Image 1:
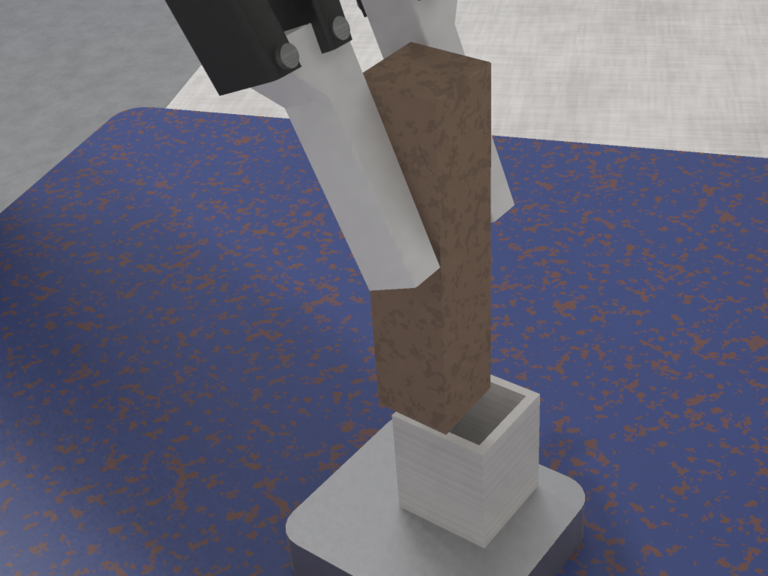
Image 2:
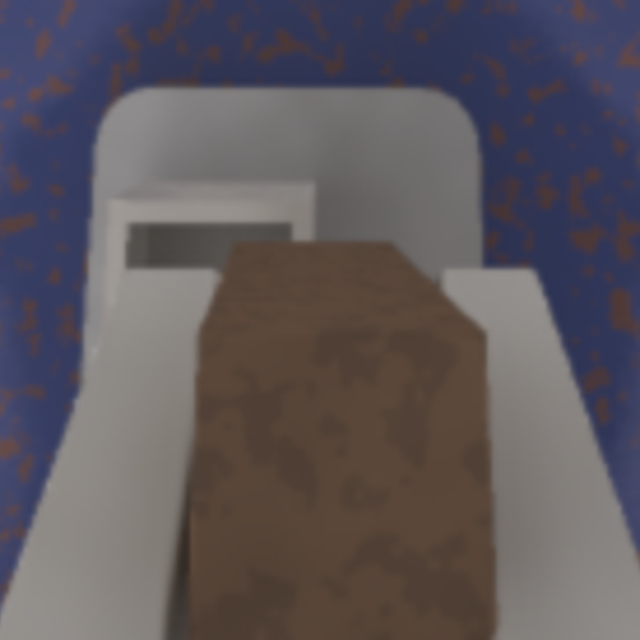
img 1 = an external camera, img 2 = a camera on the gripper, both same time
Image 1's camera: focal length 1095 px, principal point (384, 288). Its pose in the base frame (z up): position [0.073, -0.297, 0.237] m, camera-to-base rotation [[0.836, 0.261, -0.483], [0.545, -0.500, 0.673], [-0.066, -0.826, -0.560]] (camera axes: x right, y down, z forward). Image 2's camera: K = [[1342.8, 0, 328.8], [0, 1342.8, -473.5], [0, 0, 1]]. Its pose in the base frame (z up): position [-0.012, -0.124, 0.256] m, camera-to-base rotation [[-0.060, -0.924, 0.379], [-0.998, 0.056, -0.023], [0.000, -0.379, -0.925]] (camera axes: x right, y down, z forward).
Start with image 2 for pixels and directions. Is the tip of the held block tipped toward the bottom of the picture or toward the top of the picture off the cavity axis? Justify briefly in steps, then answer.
Tip at (312, 330)
50 mm back along its center line: (324, 403)
If it were straight, that would be at (305, 426)
The difference has a component of 23.3 px toward the top of the picture
At about 12.84 px/mm, that's 23.3 / 12.84 = 1.8 mm
Its tail end leans asin(1.8 / 50) = 2° that way, so its tip points toward the bottom of the picture
=> down
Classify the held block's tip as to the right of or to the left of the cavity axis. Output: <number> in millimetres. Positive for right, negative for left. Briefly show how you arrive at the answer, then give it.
Tip at (312, 330), cavity at (206, 317)
Gap along the axis ≈ 13.2 mm
Pushed straight in, it lands at (313, 313)
Its miss has a component of 106.4 px right
Scale that way ≈ 7.42 px/mm
Offset = 106.4 / 7.42 = 14.3 mm
=> 14.3
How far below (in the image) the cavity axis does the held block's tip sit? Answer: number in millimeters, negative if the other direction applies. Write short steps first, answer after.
Tip at (312, 330), cavity at (206, 317)
Gap along the axis ≈ 13.2 mm
Pushed straight in, it lands at (313, 313)
Its miss has a component of 3.8 px toward the top of the picture
Scale that way ≈ 8.52 px/mm
Offset = 3.8 / 8.52 = 0.4 mm
=> -0.4
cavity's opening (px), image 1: (466, 404)
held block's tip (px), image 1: (435, 396)
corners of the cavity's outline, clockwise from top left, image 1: (406, 413), (454, 367), (526, 396), (479, 445)
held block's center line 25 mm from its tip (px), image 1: (431, 317)
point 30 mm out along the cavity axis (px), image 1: (463, 312)
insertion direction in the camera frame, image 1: [0.07, 0.83, 0.56]
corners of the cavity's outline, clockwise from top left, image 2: (127, 222), (292, 223), (290, 417), (116, 416)
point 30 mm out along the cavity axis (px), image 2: (184, 361)
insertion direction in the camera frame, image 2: [0.00, 0.38, 0.93]
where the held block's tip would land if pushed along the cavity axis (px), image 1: (437, 436)
